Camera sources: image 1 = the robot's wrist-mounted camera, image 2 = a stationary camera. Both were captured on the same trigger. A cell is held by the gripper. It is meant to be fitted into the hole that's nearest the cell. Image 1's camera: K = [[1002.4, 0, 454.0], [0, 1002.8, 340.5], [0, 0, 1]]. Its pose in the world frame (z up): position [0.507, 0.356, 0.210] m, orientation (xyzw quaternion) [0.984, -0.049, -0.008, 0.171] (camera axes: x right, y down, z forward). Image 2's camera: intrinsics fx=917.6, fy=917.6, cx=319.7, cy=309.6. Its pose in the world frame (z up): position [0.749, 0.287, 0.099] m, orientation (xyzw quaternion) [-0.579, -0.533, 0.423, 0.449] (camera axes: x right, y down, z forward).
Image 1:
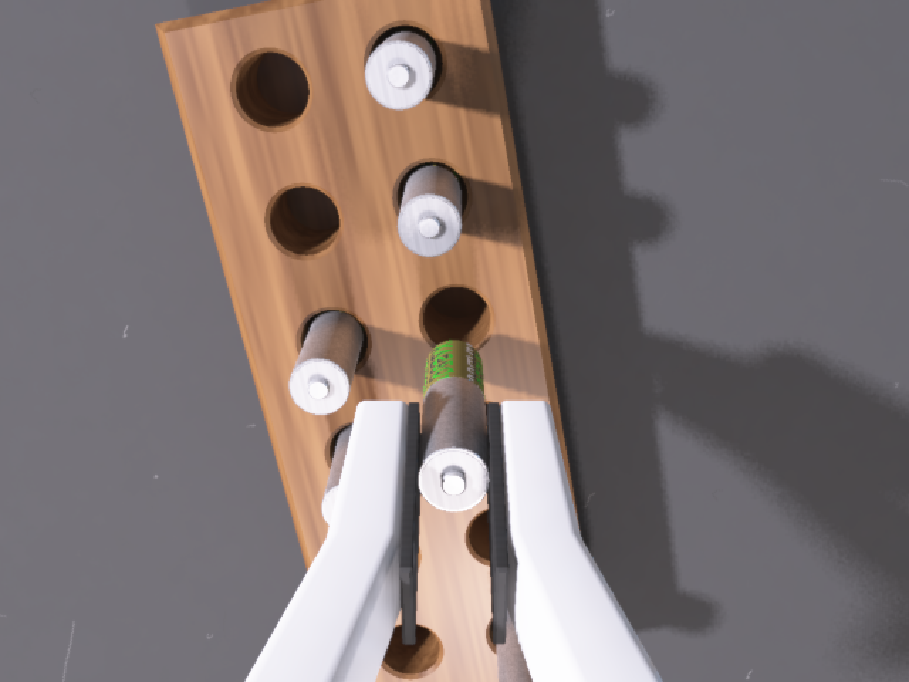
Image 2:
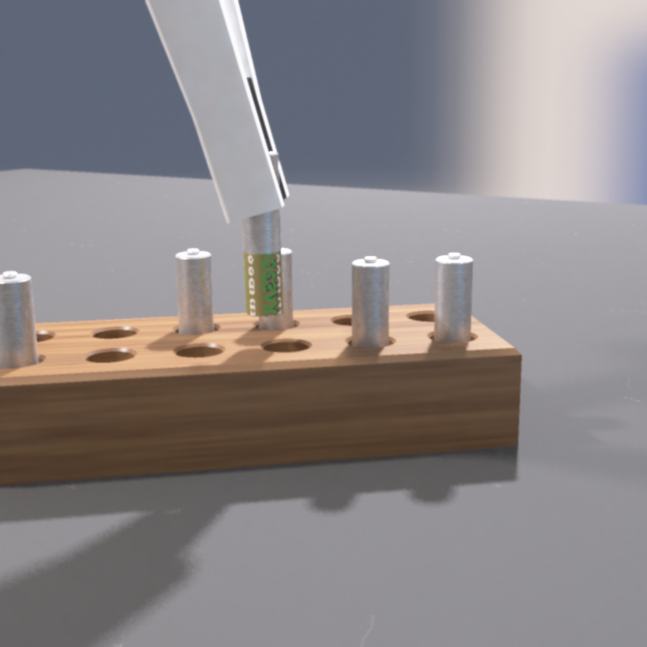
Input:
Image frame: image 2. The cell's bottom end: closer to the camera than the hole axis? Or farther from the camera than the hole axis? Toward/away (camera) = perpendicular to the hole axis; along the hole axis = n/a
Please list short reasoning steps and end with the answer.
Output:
Image 2: tip at (265, 313), hole at (286, 345)
Image 1: tip at (454, 366), hole at (456, 320)
Let g be the gap along the axis, d the offset away from image 2's camera, and s the offset to the right in image 2
s ≈ -5.6 mm
In image 2 it looks 9.1 mm out along the axis: 0.96 g + 0.27 d = 9.1
In image 1 it looks -0.6 mm across the axis (right is positive): -1.0 d - 0.07 s = -0.6
Solving: g = 9.2 mm, d = 1.0 mm
Answer: Farther
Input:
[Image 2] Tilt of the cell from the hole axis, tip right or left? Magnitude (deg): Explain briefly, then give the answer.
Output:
Tip at (265, 313)
20 mm back along its center line: (262, 241)
If it were straight, that would be at (263, 241)
The difference has a component of 1.0 px left
At about 3.67 px/mm, that's 1.0 / 3.67 = 0.3 mm
Its tail end leans asin(0.3 / 20) = 1° that way, so its tip points right
Answer: Right, 1°
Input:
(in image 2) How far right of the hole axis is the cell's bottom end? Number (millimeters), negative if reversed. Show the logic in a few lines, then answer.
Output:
Tip at (265, 313), hole at (286, 345)
Gap along the axis ≈ 9.2 mm
Pushed straight in, it lands at (265, 344)
Its miss has a component of 20.2 px left
Scale that way ≈ 3.57 px/mm
Offset = 20.2 / 3.57 = 5.7 mm
Answer: -5.7
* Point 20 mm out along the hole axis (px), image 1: (457, 357)
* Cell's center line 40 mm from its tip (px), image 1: (453, 468)
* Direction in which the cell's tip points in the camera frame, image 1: [0.00, -0.35, 0.94]
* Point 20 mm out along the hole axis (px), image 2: (284, 275)
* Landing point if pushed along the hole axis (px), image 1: (454, 348)
